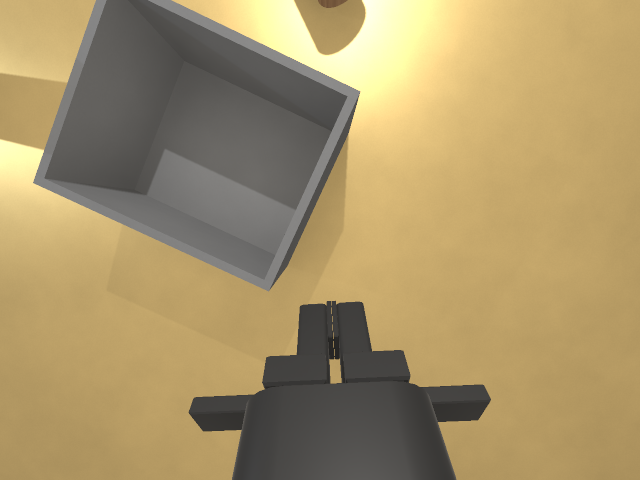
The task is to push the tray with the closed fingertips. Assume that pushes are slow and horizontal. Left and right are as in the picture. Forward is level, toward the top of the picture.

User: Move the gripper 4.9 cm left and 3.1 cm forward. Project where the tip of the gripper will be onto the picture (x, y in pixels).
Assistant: (236, 254)

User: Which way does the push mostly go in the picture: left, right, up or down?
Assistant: left

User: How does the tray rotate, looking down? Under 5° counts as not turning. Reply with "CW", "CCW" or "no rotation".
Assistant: CW

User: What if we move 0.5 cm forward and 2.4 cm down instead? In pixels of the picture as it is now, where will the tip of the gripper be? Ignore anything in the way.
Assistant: (331, 289)

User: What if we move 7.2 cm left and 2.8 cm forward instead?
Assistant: (193, 259)

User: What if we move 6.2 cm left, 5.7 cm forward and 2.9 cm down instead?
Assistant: (230, 204)

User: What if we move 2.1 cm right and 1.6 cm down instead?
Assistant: (367, 302)

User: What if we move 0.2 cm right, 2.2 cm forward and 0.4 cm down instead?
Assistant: (335, 270)

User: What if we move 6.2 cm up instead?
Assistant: (336, 389)
